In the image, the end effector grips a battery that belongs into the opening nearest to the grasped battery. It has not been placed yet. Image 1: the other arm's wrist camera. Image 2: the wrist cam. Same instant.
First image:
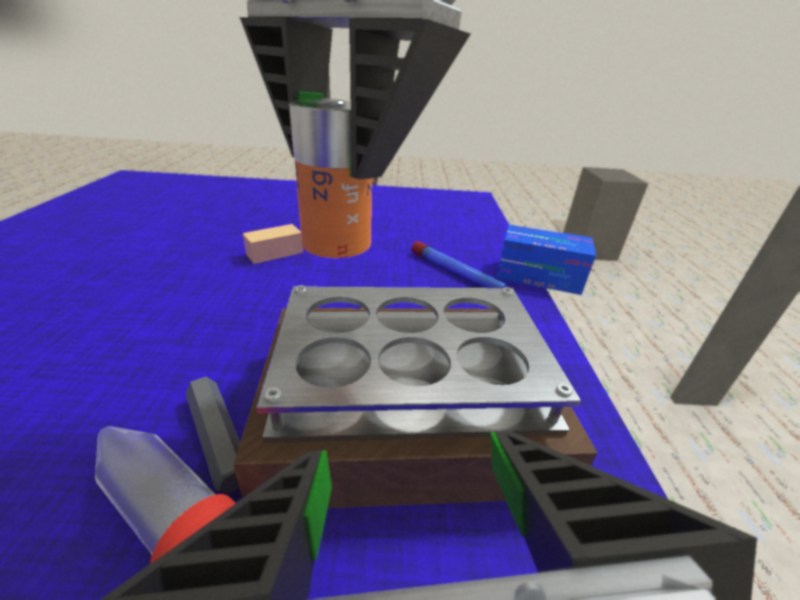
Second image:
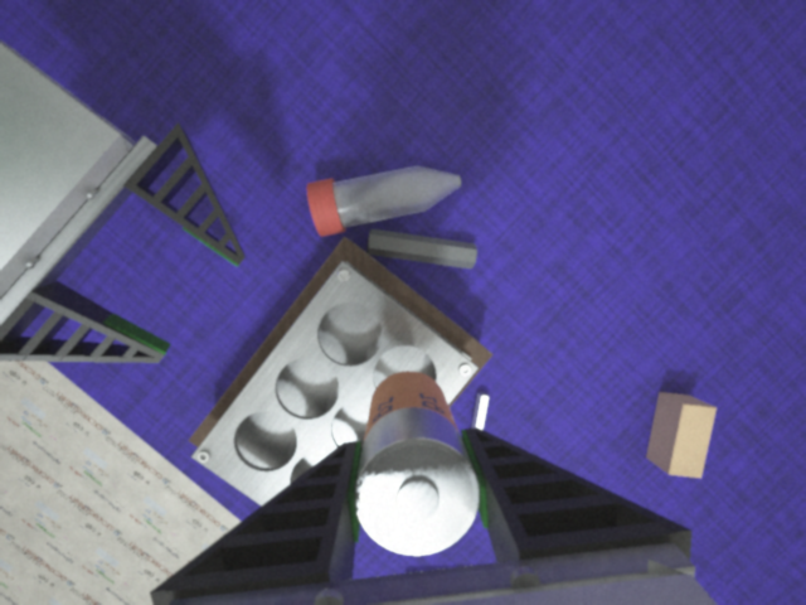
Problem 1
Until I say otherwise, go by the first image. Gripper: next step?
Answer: It's lined up and straight, so push it straight in.
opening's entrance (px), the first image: (338, 313)
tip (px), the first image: (336, 243)
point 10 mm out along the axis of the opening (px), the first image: (337, 298)
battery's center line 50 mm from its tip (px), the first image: (332, 133)
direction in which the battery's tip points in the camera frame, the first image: [-0.06, 0.84, 0.54]
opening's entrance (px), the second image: (405, 377)
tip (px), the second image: (408, 408)
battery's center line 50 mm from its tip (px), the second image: (415, 474)
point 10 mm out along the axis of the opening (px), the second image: (405, 383)
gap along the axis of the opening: 41.4 mm
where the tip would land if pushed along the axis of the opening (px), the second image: (405, 378)
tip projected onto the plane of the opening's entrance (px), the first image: (339, 313)
